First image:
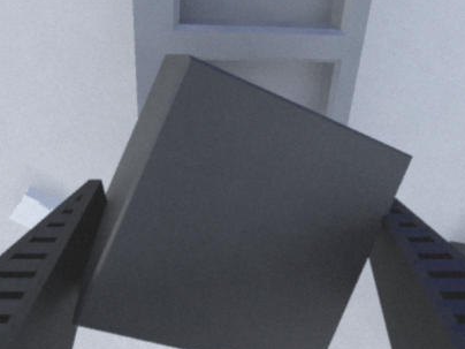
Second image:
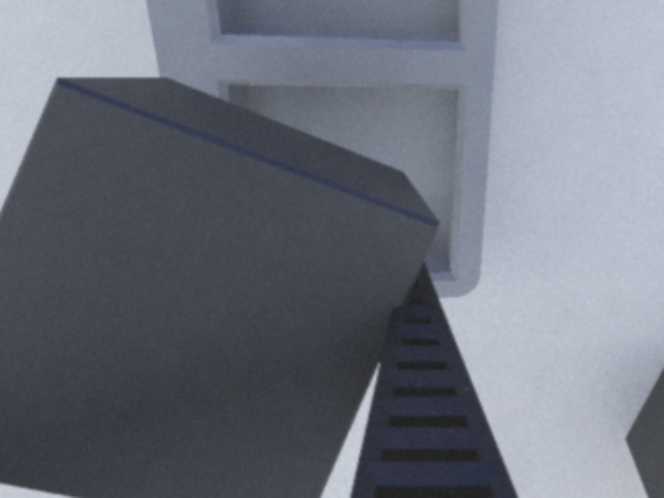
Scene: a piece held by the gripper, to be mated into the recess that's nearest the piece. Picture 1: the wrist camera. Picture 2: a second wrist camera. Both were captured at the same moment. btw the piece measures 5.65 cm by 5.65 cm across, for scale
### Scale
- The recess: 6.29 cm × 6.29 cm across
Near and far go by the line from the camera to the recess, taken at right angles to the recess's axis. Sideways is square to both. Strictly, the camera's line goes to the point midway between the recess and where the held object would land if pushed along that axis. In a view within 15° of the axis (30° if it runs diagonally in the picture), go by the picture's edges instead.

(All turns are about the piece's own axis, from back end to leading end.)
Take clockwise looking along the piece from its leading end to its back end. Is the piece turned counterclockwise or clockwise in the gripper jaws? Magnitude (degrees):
Counterclockwise, 24 deg

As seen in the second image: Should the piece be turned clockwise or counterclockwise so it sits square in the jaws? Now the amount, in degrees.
Counterclockwise, 24 deg

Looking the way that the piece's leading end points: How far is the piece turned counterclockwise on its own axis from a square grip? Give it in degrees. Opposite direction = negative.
-24
